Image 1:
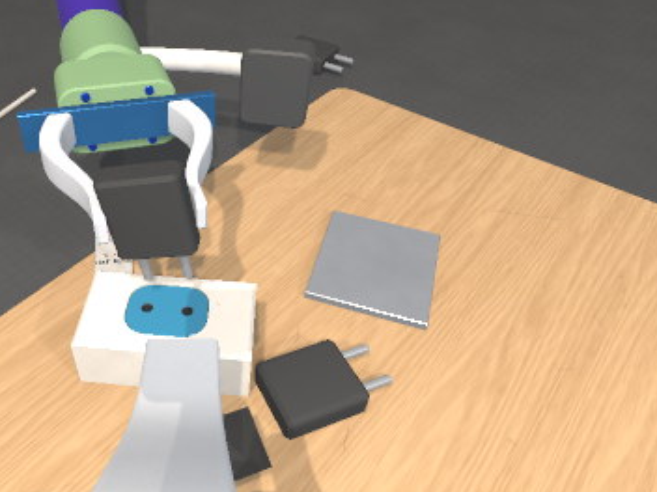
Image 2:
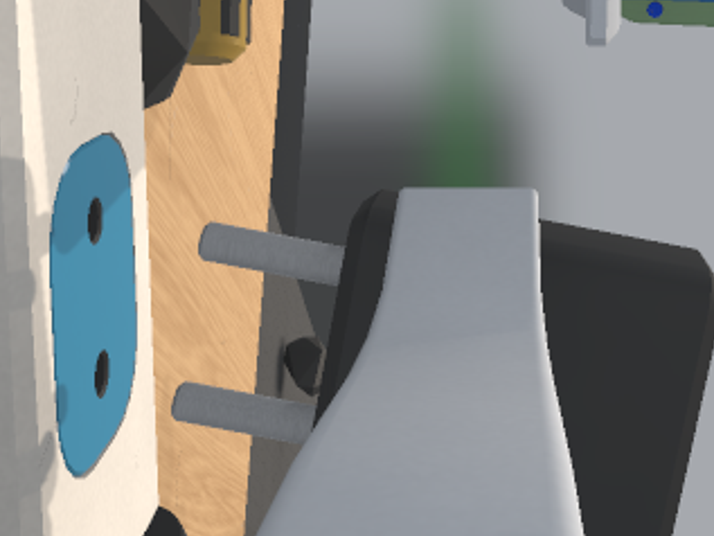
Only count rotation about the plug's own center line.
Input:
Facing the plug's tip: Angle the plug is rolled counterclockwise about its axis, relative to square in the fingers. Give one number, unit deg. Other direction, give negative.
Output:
21.3
